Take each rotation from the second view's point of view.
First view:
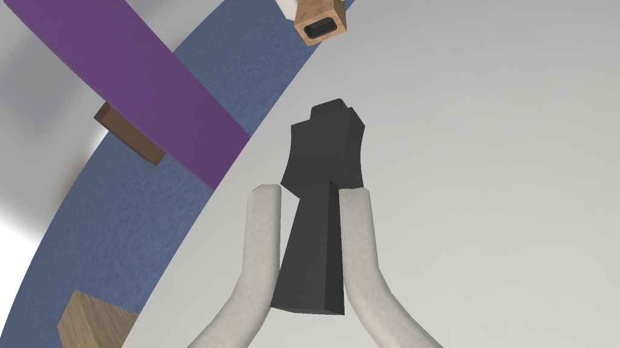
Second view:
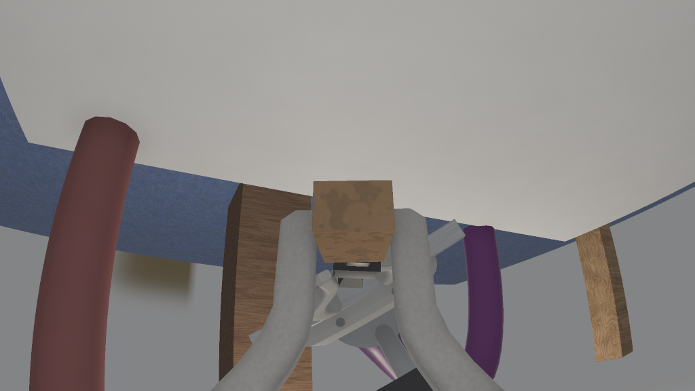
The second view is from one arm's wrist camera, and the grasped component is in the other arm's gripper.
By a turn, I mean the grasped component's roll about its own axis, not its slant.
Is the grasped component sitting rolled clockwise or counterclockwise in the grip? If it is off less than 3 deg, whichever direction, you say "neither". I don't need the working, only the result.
Clockwise
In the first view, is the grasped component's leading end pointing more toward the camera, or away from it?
Away
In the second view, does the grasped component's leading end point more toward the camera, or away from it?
Toward
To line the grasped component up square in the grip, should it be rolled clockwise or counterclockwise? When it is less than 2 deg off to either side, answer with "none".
Counterclockwise
